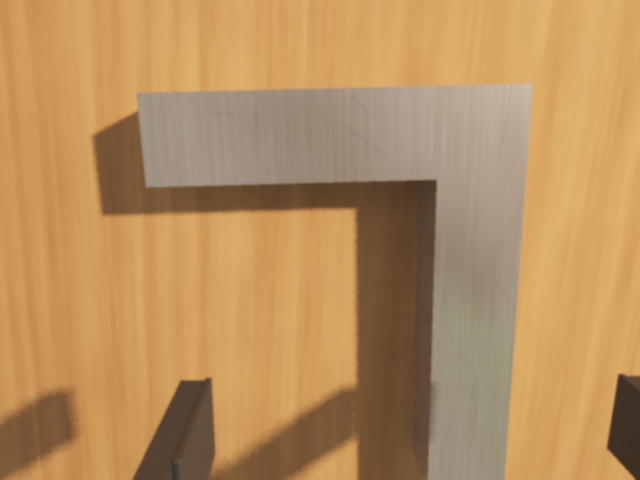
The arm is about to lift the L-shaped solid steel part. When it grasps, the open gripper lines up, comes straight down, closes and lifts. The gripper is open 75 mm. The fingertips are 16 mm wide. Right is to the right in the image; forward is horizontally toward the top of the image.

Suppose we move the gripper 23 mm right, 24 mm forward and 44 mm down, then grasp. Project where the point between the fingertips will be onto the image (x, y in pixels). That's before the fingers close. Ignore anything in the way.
(470, 237)

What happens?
It's held firmly, and lifts cleanly.

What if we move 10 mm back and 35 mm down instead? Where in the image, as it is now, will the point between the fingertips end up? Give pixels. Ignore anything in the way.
(384, 371)

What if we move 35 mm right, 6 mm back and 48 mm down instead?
(499, 335)
